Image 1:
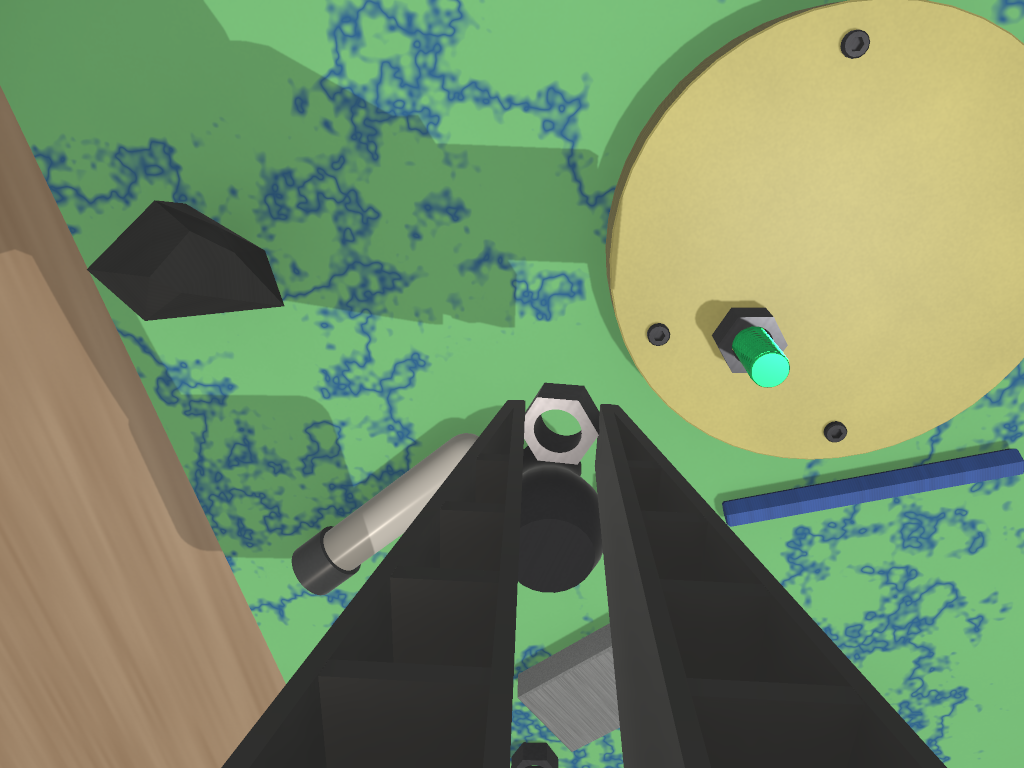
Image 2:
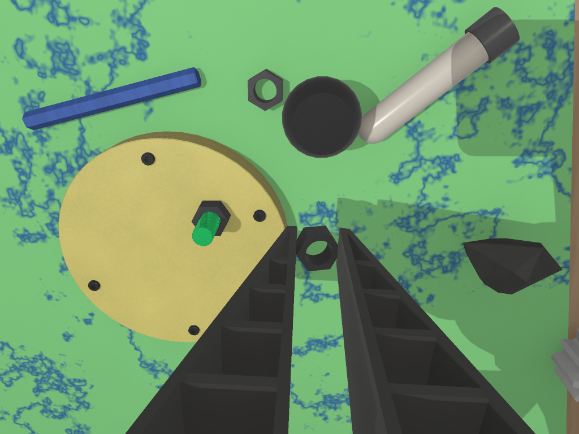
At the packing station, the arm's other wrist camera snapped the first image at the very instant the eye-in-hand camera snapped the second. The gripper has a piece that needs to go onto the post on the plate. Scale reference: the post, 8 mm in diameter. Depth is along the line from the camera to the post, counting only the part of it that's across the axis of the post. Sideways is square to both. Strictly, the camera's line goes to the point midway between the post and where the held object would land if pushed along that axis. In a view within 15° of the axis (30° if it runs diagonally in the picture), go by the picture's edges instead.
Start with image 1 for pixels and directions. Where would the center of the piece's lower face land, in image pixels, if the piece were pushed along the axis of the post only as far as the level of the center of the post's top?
[562, 387]

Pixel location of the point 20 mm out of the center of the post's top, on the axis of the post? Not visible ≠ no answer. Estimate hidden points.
[802, 415]

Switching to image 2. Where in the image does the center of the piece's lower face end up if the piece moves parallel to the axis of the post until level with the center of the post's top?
[313, 227]

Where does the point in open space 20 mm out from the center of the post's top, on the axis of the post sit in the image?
[188, 264]

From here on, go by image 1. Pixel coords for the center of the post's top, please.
[770, 370]

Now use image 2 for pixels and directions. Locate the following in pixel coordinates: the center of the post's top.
[202, 237]

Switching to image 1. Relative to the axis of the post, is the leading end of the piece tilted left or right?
Right

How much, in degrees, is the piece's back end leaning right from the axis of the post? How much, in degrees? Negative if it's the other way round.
-11.0

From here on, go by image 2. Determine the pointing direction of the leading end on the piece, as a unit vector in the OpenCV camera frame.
[-0.17, -0.39, 0.90]

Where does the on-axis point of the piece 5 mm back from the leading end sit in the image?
[317, 250]

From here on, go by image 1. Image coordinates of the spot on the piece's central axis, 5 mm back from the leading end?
[559, 426]

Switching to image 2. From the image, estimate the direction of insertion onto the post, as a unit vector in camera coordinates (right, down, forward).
[0.04, -0.41, 0.91]

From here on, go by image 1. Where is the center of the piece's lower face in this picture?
[564, 414]

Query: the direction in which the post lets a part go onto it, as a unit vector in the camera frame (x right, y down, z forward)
[0.04, -0.41, 0.91]

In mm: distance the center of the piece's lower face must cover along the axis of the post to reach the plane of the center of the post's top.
12.1 mm

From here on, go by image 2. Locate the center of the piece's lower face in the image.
[314, 243]
